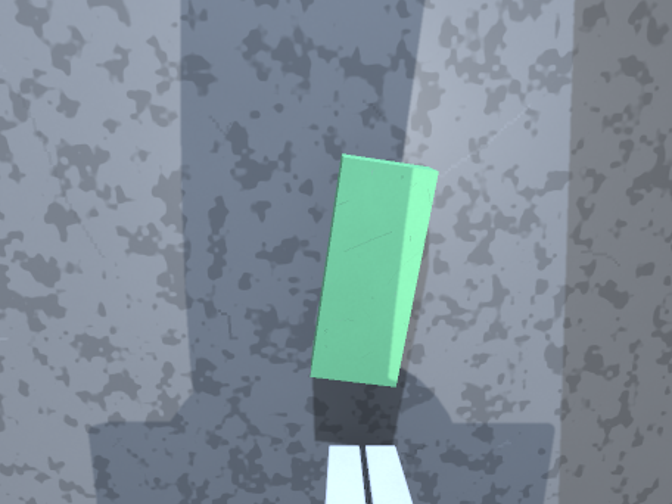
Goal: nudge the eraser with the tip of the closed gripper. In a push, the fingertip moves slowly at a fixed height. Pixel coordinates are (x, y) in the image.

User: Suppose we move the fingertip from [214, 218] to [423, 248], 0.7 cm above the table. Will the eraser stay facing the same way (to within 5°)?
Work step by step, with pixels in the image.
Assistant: In the image, it goes mostly right.
The center of mass is at [369, 272].
The push's line passes above the center of mass.
Pushing right, above the center of mass, turns it clockwise.
Answer: No.
